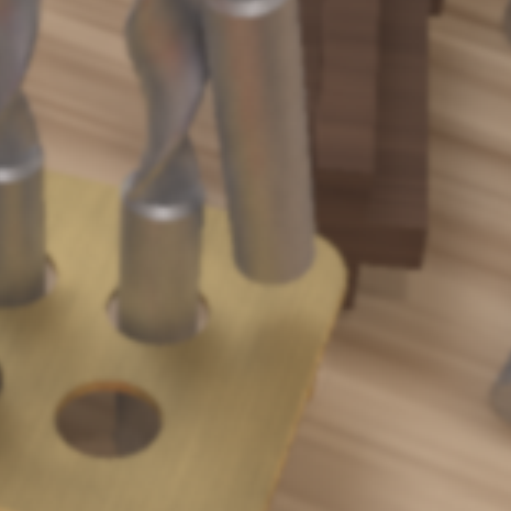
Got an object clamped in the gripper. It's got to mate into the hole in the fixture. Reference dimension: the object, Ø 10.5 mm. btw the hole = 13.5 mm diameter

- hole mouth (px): (108, 418)
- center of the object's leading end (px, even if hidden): (275, 259)
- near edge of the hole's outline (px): (104, 458)
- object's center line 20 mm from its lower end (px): (263, 148)
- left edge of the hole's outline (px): (54, 415)
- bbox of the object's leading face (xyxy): [242, 233, 307, 284]
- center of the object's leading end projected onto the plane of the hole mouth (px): (269, 314)
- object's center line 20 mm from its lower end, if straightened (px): (288, 132)
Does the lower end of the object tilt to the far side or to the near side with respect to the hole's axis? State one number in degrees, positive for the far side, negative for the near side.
+8
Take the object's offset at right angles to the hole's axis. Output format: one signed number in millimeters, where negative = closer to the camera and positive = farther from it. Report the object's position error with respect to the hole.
20.7
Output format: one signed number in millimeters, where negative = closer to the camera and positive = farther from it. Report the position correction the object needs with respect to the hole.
-20.7
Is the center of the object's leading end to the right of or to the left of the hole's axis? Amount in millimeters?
right, 19.4 mm
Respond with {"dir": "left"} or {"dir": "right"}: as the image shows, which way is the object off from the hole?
{"dir": "right"}
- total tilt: 11°
